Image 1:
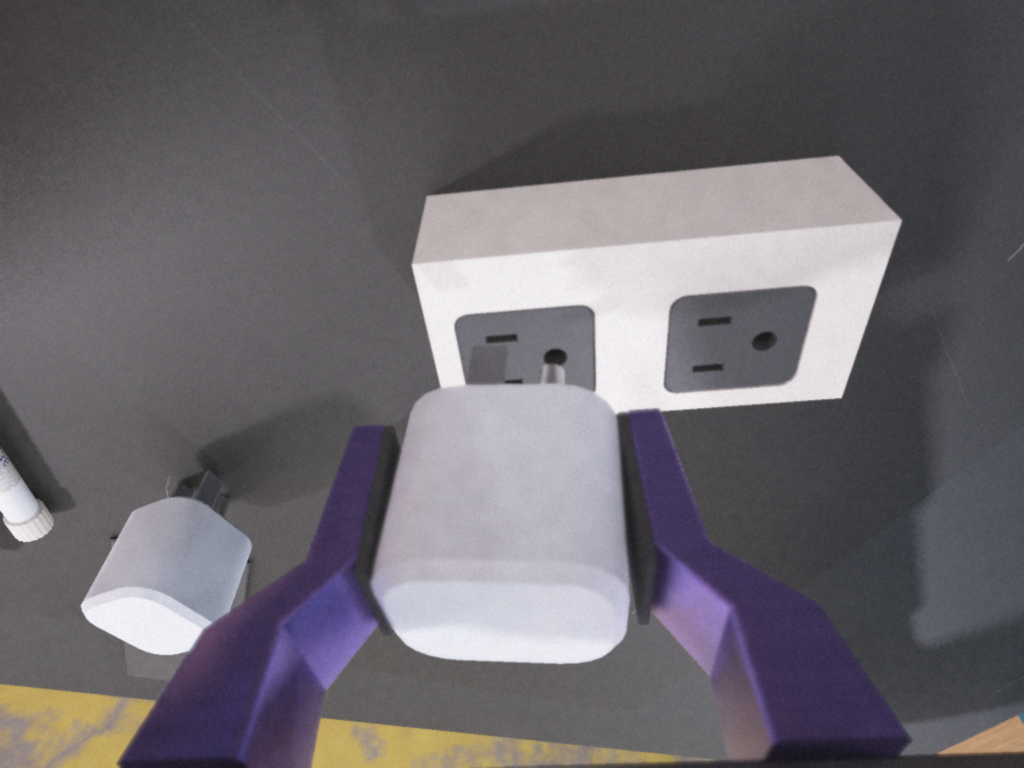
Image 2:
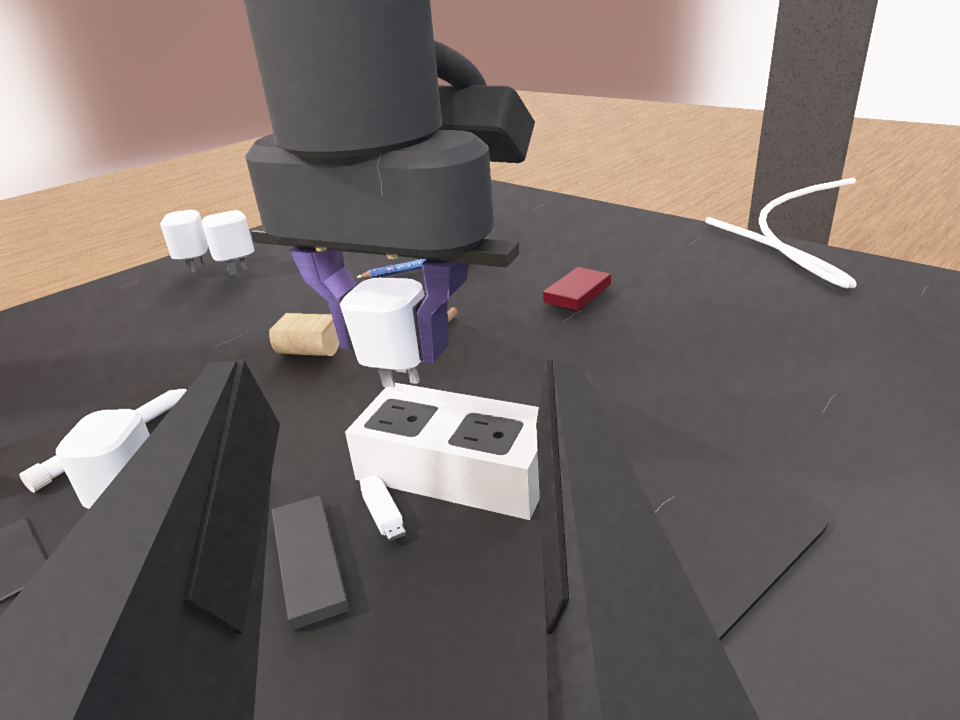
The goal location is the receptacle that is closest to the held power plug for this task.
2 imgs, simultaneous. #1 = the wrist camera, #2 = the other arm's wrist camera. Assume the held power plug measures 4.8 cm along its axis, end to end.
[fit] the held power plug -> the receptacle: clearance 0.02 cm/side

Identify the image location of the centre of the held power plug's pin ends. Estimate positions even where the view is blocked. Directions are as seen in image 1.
[520, 371]
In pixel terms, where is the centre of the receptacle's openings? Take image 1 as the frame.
[528, 359]
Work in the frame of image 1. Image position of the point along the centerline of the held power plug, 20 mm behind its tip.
[514, 456]
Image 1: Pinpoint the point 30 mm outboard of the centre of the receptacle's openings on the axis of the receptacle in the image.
[532, 466]
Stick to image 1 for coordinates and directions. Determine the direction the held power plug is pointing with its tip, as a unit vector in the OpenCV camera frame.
[0.07, -0.71, 0.70]
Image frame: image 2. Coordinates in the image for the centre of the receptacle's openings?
[401, 416]
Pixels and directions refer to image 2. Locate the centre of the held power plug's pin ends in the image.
[404, 380]
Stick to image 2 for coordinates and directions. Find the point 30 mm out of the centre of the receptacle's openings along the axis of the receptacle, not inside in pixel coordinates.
[392, 363]
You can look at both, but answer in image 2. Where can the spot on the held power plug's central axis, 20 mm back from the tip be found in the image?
[395, 345]
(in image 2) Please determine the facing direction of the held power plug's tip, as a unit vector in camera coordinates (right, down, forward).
[0.17, 0.83, 0.53]
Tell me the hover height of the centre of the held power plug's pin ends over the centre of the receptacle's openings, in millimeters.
14.8
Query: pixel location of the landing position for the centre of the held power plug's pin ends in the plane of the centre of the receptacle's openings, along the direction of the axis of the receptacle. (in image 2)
[408, 405]
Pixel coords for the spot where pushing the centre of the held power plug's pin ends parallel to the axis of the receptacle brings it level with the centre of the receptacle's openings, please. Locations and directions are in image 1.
[519, 324]
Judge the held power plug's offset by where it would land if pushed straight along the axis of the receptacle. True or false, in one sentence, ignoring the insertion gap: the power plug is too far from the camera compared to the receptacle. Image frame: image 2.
True, it is too far from the camera.
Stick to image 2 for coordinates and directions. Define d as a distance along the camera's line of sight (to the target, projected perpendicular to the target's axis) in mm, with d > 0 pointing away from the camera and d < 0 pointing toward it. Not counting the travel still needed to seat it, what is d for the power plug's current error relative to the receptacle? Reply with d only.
8.6
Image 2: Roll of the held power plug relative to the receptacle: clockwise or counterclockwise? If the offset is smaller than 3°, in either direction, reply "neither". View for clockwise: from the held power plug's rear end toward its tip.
neither
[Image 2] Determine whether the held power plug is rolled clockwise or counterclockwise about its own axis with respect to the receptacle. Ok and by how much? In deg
1.0° clockwise
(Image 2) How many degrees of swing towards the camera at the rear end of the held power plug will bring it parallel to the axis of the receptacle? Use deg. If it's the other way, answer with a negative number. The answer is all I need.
-0.9
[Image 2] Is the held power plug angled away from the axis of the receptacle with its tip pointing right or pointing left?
right
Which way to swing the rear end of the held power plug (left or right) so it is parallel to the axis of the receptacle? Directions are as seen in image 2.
right
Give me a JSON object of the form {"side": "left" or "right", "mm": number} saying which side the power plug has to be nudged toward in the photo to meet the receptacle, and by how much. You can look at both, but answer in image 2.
{"side": "left", "mm": 4.4}
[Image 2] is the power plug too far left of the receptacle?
no
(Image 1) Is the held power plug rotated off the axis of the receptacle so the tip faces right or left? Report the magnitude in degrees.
4.1° right
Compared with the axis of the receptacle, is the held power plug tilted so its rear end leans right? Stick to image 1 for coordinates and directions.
no
